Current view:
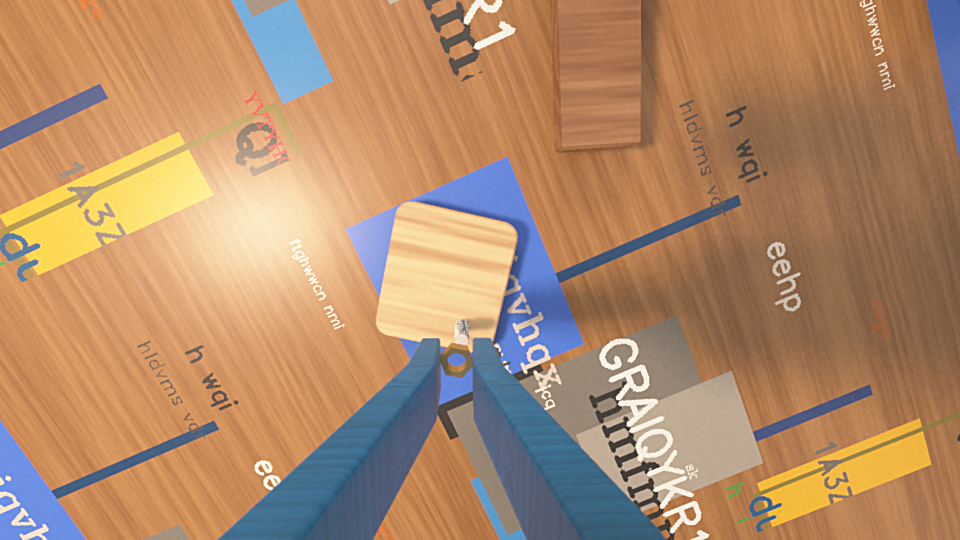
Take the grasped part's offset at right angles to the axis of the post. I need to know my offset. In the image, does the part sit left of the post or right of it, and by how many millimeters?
Left of it, 2 mm
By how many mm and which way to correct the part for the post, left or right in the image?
2 mm right
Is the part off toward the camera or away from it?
toward
